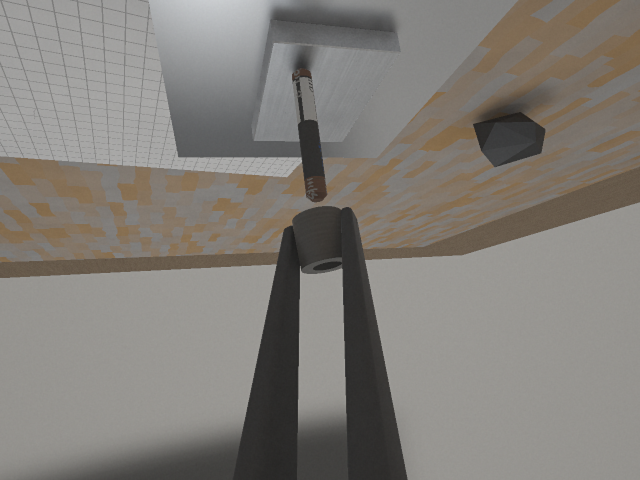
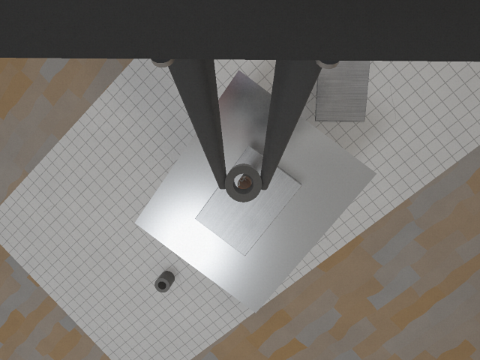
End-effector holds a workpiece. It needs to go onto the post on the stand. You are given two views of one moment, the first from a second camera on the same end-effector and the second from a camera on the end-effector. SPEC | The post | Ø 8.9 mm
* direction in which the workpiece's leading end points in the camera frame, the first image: [-0.19, -0.93, 0.31]
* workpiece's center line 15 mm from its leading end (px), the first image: (324, 252)
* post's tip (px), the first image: (317, 200)
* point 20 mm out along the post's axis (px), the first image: (323, 247)
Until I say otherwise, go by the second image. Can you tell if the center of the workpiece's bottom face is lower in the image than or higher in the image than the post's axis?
higher
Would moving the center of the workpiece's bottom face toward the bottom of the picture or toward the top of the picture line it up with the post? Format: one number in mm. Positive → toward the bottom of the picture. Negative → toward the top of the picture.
4.7
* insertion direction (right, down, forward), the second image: [0.12, -0.17, 0.98]
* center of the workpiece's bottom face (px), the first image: (317, 216)
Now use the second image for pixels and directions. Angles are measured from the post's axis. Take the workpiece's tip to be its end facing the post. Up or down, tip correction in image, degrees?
Up 4°
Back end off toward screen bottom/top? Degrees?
Toward screen top, 4°
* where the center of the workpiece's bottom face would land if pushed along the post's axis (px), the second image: (244, 177)
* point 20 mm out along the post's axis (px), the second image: (240, 191)
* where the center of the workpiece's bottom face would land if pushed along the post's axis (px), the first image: (314, 196)
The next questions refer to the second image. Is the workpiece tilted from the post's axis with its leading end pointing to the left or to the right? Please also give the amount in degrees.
left, 6 degrees
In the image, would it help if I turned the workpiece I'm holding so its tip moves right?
Yes
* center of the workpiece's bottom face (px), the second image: (243, 180)
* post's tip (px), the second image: (243, 185)
